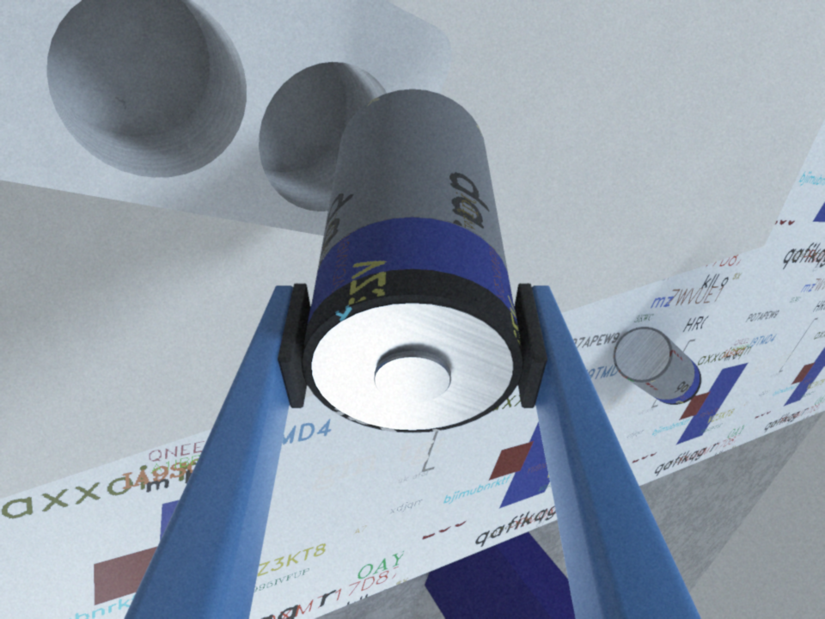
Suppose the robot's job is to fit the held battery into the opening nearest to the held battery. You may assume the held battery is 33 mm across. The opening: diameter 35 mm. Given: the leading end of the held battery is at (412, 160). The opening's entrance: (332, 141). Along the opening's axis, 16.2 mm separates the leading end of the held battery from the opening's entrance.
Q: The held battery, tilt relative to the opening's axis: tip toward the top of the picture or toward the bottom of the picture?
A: up
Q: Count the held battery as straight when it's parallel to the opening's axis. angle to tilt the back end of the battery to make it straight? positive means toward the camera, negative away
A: -18.9°
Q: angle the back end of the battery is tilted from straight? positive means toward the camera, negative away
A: +18.9°
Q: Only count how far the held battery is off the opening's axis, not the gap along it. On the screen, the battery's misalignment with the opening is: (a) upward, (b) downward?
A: (a) upward
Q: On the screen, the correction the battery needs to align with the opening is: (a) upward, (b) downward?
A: (b) downward
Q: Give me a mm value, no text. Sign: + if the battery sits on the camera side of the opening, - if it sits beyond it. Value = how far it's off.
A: -10.4
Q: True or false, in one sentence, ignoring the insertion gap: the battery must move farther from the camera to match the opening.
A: False, it must not move farther from the camera.
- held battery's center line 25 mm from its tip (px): (412, 227)
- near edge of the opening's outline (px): (269, 101)
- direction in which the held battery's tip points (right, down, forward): [0.00, -0.71, 0.70]
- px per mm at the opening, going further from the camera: 3.8
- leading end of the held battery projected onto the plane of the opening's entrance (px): (378, 138)
